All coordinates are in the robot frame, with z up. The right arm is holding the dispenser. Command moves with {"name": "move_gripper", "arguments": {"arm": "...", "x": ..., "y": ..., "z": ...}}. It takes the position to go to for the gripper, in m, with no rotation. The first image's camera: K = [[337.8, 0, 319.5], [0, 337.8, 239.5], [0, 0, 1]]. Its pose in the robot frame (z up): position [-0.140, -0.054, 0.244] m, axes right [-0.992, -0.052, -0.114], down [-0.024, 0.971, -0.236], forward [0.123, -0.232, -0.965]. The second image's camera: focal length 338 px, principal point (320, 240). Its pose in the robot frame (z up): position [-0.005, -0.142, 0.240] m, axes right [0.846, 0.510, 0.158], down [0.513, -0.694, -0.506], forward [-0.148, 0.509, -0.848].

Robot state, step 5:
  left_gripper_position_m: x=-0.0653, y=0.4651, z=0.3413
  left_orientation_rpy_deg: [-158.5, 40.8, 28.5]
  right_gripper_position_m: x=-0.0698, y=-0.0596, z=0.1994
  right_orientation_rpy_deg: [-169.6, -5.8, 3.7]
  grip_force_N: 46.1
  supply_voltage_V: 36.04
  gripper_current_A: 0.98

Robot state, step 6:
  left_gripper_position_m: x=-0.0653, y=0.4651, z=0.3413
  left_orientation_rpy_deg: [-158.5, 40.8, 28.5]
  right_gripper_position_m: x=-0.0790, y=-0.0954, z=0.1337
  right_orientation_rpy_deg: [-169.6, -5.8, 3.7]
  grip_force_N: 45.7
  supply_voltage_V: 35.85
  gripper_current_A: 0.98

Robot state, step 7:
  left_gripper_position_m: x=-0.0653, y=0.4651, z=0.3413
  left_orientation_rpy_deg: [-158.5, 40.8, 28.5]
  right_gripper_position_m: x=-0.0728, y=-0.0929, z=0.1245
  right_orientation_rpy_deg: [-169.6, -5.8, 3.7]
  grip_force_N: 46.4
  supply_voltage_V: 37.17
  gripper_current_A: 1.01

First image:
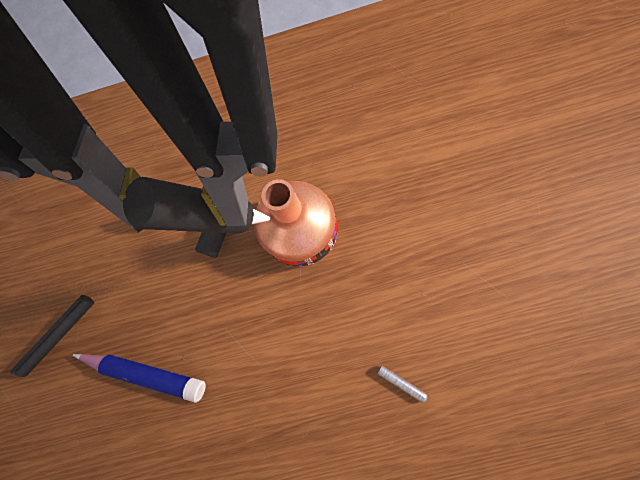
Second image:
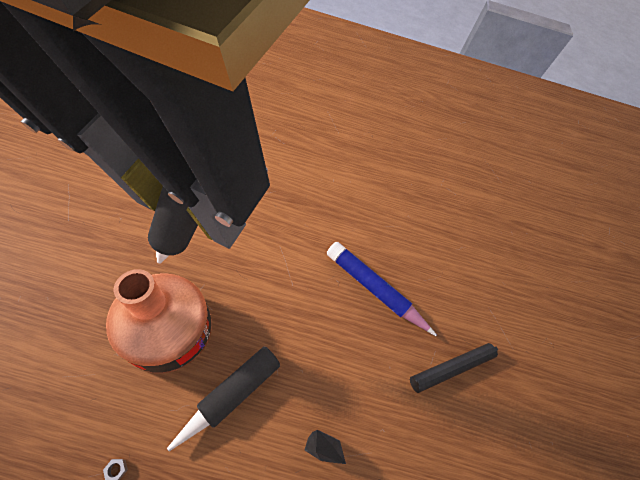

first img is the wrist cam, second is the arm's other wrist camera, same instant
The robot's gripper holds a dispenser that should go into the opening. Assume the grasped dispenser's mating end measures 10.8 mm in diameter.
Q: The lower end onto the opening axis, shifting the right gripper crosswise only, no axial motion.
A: {"name": "move_gripper", "arguments": {"arm": "right", "x": -0.0754, "y": -0.1082, "z": 0.1245}}
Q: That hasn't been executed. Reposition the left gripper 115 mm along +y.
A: {"name": "move_gripper", "arguments": {"arm": "left", "x": -0.0653, "y": 0.5801, "z": 0.3413}}
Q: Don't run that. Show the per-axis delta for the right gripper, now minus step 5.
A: x=-0.0030, y=-0.0333, z=-0.0749
